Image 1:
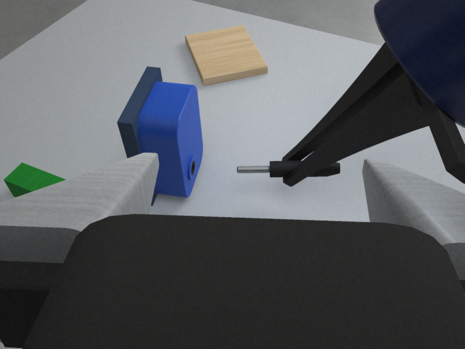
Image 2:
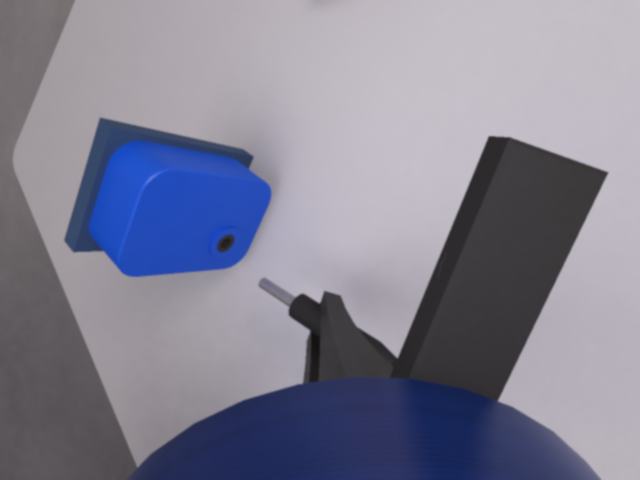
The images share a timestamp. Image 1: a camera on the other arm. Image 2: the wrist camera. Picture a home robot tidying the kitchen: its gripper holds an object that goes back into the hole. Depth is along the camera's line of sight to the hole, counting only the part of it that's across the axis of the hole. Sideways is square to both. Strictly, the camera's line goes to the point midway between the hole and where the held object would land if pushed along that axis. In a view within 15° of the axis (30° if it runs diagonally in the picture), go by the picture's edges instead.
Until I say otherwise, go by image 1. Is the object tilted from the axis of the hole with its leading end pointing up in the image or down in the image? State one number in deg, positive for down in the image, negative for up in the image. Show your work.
Leading end at (236, 169)
50 mm back along its center line: (328, 168)
If it were straight, that would be at (328, 181)
The difference has a component of 12.8 px up in the image
At about 1.86 px/mm, that's 12.8 / 1.86 = 6.9 mm
Its rear end leans asin(6.9 / 50) = 8° that way, so its leading end points down in the image
Answer: +8
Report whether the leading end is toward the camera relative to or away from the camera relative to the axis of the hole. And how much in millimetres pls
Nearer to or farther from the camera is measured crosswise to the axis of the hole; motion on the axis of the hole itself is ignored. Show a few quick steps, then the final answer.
Image 1: leading end at (236, 169), hole at (193, 167)
Image 2: leading end at (261, 281), hole at (225, 243)
Let g be the gap along the axis, d the offset away from image 1's camera, and s the offset downward in image 1
s ≈ -2.0 mm
In image 1 it looks 24.0 mm out along the axis: 0.97 g + 0.23 d = 24.0
In image 2 it looks 1.7 mm across the axis (down is positive): -0.95 d + 0.3 s = 1.7
Solving: g = 25.3 mm, d = -2.4 mm
Answer: 2.4 mm toward
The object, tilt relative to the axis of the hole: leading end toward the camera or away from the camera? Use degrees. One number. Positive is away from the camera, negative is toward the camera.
-5
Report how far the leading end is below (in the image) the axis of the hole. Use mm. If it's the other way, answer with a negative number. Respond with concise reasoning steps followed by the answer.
Leading end at (236, 169), hole at (193, 167)
Gap along the axis ≈ 25.3 mm
Pushed straight in, it lands at (192, 164)
Its miss has a component of 3.6 px up in the image
Scale that way ≈ 1.78 px/mm
Offset = 3.6 / 1.78 = 2.0 mm
Answer: -2.0
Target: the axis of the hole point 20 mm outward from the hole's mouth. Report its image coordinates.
(227, 172)
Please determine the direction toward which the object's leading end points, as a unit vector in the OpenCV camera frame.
[-1.00, 0.01, 0.06]
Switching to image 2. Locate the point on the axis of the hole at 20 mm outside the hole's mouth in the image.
(258, 272)
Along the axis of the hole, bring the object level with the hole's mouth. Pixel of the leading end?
(219, 243)
